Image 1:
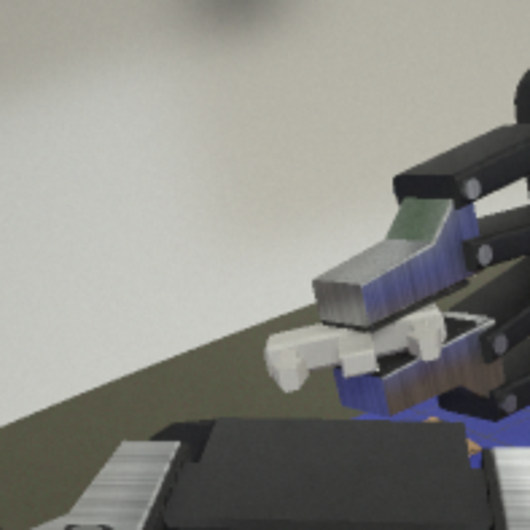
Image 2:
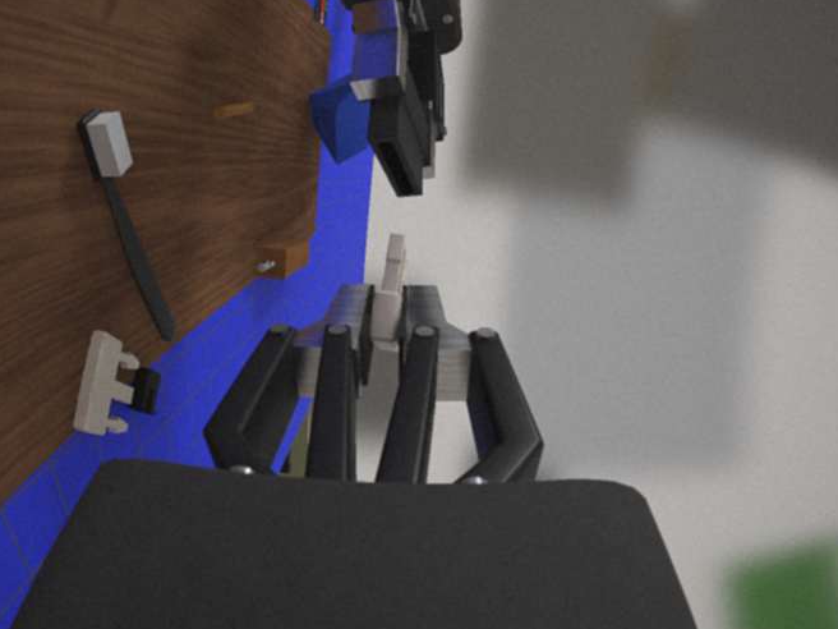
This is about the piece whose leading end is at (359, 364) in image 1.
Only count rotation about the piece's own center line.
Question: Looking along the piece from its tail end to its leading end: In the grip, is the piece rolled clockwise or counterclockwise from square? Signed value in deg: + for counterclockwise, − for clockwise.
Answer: 0.4
